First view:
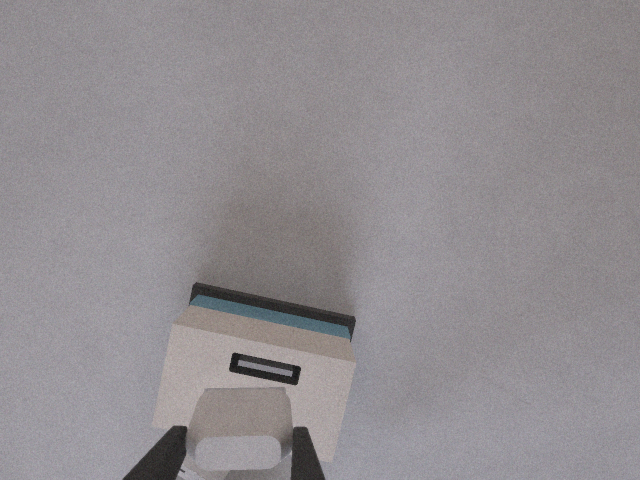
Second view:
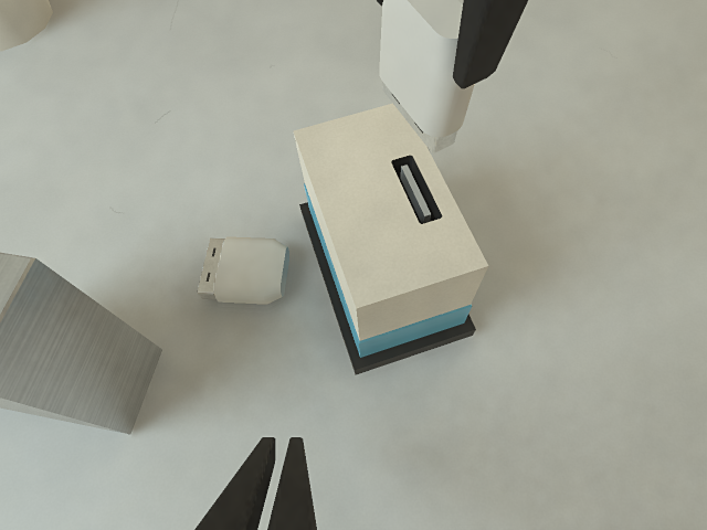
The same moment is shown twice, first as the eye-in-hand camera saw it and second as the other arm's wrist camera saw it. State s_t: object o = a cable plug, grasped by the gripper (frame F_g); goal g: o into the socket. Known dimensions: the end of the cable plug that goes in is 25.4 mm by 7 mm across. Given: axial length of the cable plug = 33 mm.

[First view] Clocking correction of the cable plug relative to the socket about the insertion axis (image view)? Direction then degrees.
CW 12 deg
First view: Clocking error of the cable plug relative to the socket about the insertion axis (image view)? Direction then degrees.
CCW 12 deg
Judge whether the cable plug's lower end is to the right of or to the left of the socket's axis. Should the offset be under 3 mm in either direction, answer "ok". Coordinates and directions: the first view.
Left
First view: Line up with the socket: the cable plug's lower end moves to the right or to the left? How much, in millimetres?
Right, 4 mm
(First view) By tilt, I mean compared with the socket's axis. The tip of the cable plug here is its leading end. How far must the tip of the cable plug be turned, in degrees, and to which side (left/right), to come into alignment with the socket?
4 degrees, right
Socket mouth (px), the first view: [265, 369]
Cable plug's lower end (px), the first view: [245, 398]
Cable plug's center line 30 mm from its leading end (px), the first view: [239, 446]
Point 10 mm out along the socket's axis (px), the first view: [262, 379]
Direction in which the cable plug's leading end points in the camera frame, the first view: [-0.09, -0.11, 0.99]
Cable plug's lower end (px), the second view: [417, 115]
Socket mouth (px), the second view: [415, 188]
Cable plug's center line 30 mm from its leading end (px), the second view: [433, 16]
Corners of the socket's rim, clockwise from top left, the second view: [390, 160], [412, 154], [443, 217], [420, 224]
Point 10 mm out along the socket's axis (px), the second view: [418, 168]
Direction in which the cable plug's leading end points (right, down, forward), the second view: [0.01, 0.40, 0.92]
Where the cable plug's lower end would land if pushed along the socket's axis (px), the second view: [410, 178]
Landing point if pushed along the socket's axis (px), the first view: [253, 367]
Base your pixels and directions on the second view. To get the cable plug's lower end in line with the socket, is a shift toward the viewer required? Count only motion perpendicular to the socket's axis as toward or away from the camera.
Yes
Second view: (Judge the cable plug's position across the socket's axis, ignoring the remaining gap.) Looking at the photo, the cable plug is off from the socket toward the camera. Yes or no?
No
